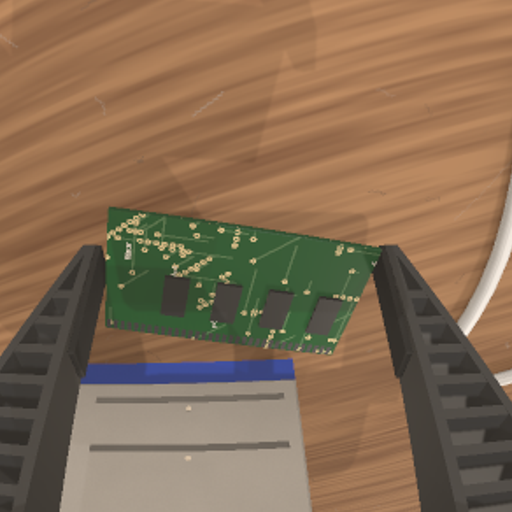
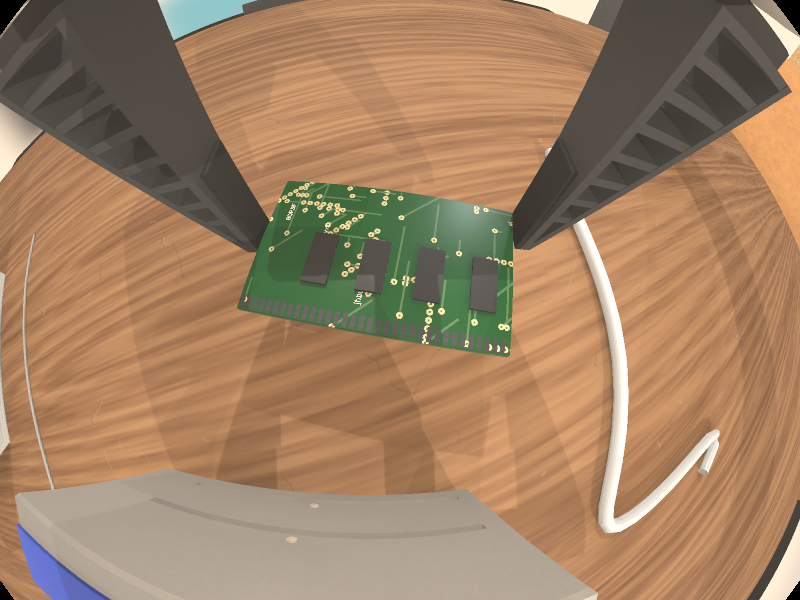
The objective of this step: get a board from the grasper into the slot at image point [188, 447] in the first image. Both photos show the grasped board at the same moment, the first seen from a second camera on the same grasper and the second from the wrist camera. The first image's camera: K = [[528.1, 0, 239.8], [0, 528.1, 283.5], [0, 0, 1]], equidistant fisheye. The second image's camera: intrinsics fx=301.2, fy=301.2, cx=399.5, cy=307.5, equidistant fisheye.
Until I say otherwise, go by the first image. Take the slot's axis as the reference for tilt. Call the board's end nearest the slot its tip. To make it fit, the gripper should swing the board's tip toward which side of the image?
Right
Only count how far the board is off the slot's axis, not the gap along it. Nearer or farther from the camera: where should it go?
nearer
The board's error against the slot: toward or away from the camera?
Away
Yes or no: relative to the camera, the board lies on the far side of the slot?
Yes
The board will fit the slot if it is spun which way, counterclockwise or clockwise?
counterclockwise
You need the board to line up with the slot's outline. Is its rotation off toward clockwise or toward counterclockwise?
It's off toward clockwise.
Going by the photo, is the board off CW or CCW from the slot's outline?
It's off 2° CW.
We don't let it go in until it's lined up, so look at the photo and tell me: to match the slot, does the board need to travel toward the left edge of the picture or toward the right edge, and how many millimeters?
Toward the left edge, 14.0 mm
